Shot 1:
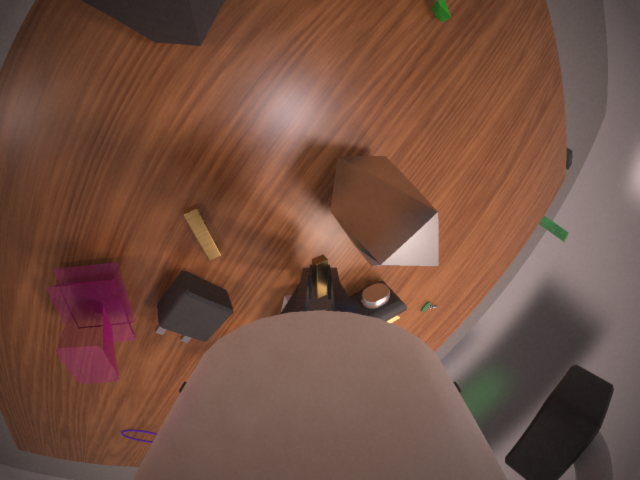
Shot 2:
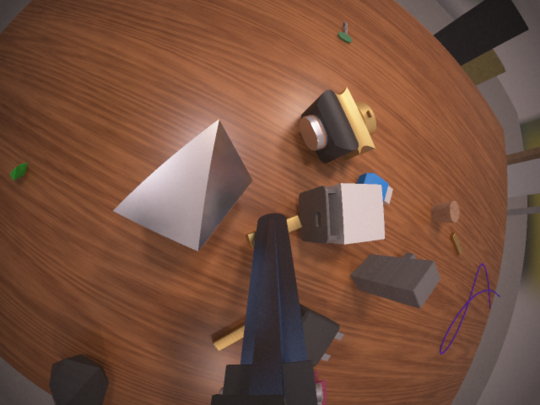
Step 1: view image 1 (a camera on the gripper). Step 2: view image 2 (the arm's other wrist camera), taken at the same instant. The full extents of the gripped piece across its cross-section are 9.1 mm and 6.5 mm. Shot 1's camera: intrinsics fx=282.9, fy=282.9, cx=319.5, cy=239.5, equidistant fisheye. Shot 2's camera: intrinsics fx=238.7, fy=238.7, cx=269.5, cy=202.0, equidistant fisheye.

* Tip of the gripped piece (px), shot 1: x=320, y=294
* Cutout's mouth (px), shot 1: x=324, y=313
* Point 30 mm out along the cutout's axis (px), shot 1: x=335, y=283
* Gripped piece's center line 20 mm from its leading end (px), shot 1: x=320, y=276
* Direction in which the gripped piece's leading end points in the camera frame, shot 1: [0.00, 0.75, 0.66]
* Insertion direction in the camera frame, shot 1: [-0.24, 0.84, 0.48]
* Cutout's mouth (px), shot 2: x=318, y=219
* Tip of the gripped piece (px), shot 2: x=298, y=221
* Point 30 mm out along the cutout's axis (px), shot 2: x=274, y=221
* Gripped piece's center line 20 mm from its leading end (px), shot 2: x=272, y=231
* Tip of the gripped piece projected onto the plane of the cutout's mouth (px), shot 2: x=310, y=220
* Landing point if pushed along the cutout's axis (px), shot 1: x=317, y=302
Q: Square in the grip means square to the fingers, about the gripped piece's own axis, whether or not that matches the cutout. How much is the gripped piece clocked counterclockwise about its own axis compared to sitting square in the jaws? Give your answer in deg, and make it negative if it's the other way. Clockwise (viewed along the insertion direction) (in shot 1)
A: 30.5
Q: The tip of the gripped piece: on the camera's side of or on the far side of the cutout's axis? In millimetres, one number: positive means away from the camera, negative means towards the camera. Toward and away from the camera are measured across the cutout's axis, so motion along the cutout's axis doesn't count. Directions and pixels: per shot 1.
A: 8.7
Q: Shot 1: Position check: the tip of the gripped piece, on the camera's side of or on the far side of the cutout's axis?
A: Far side
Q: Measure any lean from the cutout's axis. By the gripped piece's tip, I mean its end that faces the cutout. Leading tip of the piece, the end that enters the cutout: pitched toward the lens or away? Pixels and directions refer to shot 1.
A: Away
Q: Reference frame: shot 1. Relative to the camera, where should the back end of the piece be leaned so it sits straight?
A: Away from the camera
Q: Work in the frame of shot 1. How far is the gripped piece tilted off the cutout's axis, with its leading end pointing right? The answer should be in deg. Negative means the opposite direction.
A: 10.7
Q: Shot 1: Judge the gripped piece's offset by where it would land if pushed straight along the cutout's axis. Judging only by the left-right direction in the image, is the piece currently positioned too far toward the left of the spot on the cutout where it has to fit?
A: Yes
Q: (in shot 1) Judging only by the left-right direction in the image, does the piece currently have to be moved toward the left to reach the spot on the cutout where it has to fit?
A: No
